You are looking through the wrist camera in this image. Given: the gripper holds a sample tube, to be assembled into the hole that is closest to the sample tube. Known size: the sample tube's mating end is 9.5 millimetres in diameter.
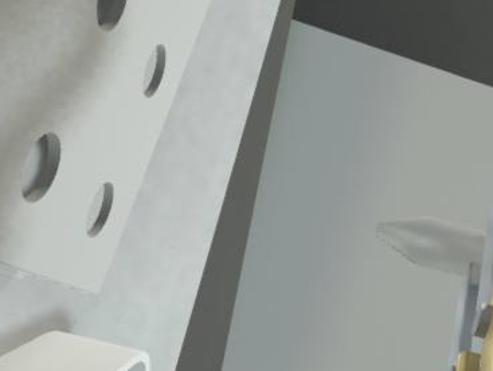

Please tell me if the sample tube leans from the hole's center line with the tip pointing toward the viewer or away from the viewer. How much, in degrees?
away, 1°
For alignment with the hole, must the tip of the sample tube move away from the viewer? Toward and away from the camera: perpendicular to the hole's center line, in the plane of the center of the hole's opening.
no
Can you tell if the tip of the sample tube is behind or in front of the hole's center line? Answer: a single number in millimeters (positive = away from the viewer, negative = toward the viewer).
5.1
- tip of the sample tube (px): [376, 228]
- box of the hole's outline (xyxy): [21, 132, 60, 202]
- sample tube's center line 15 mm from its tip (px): [454, 249]
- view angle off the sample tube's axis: 89°
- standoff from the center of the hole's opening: 54.6 mm
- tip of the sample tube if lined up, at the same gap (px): [368, 258]
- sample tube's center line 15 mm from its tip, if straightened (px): [453, 250]
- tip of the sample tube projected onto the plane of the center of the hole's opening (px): [65, 139]
